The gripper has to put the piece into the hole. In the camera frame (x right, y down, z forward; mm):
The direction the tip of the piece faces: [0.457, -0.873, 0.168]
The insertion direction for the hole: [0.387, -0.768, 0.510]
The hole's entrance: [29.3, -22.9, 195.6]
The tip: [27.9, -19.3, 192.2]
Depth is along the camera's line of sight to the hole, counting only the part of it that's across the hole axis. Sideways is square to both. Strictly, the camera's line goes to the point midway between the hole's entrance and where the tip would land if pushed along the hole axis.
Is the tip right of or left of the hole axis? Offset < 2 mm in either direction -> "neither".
neither
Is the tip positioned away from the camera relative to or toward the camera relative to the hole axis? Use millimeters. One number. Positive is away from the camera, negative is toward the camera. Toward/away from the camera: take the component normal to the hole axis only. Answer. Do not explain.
-1.0
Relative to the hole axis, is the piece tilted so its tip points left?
no
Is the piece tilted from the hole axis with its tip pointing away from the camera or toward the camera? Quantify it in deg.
21 deg toward
